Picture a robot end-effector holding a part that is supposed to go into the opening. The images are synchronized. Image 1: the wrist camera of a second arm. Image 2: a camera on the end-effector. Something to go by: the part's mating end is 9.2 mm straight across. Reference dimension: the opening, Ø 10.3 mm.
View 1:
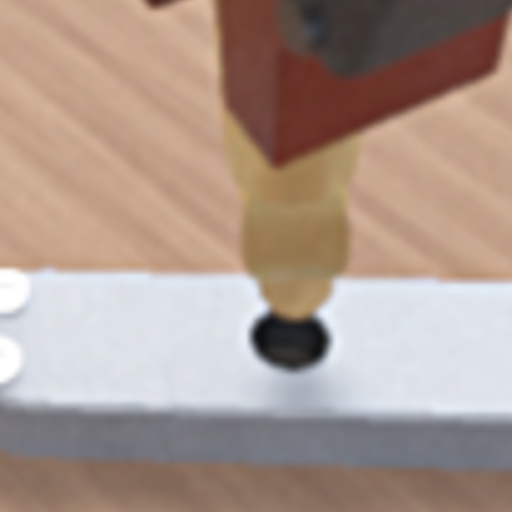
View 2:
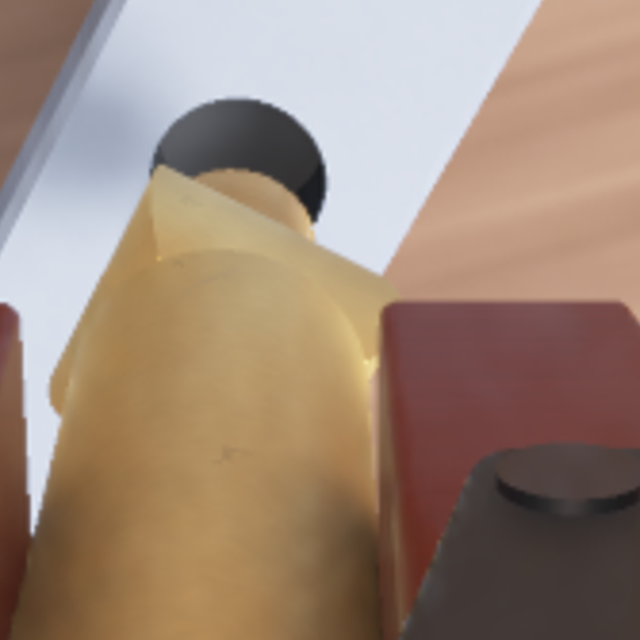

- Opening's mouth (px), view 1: [290, 338]
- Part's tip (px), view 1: [296, 286]
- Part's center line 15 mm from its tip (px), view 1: [293, 203]
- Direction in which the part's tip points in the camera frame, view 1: [0.09, 0.63, 0.77]
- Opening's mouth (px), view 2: [238, 182]
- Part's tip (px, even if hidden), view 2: [232, 249]
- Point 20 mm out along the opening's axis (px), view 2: [227, 330]
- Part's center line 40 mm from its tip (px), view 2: [208, 533]
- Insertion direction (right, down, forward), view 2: [0.01, -0.52, 0.85]
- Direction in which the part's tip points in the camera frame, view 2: [0.00, -0.43, 0.90]
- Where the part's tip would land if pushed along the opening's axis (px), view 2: [237, 181]
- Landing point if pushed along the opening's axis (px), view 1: [289, 338]
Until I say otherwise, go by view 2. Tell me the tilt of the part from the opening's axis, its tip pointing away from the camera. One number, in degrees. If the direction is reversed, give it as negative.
6
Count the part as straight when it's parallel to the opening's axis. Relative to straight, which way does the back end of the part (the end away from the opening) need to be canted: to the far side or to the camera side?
Far side
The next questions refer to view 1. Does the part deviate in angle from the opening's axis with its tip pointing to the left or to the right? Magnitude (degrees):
Right, 5 deg
